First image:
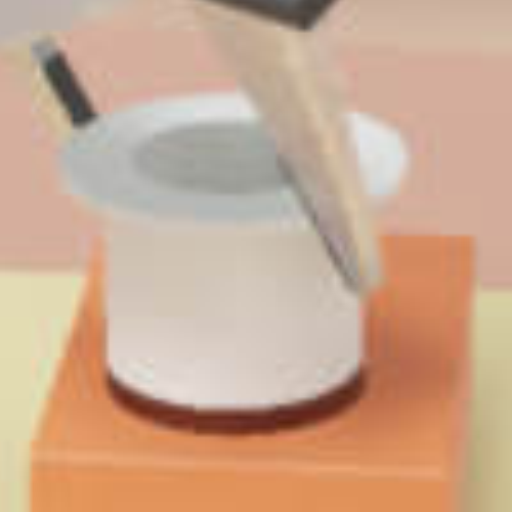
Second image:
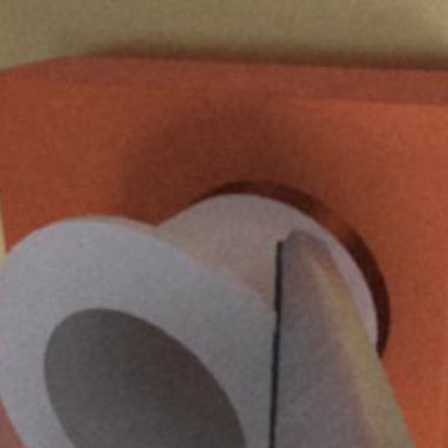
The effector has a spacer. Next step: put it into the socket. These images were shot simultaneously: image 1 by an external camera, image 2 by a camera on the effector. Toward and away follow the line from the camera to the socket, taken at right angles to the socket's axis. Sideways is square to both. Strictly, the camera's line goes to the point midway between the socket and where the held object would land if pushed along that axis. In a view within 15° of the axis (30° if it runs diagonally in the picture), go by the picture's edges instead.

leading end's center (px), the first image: (233, 354)
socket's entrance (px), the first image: (235, 379)
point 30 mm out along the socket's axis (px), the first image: (234, 195)
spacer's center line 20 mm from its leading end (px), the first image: (232, 231)
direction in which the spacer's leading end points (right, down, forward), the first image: [0.02, 0.96, 0.27]
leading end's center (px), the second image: (258, 311)
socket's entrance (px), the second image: (270, 299)
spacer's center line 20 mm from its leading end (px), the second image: (189, 373)
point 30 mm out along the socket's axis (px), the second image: (165, 392)
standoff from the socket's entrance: 4 mm
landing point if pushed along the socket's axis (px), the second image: (270, 300)
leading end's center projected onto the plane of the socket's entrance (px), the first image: (234, 379)
